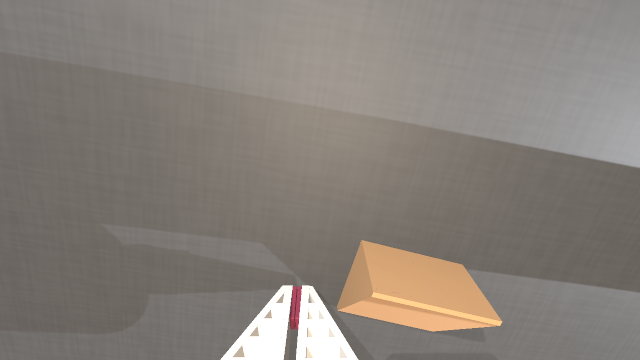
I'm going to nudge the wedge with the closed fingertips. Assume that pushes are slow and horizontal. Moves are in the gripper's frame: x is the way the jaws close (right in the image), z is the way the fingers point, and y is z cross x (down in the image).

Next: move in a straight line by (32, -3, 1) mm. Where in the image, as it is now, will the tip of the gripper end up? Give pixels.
(368, 286)

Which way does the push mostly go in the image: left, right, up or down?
right

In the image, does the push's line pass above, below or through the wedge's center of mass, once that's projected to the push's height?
Through it

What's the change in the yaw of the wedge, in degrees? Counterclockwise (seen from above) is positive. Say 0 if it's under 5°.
0

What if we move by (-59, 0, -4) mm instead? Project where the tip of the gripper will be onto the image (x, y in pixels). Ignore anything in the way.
(164, 296)
